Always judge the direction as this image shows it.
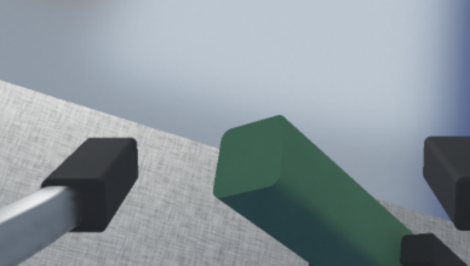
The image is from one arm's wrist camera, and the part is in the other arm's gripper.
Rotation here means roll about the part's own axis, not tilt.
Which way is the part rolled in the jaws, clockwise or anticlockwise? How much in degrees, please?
Anticlockwise, 5°

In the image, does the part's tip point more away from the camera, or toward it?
Toward
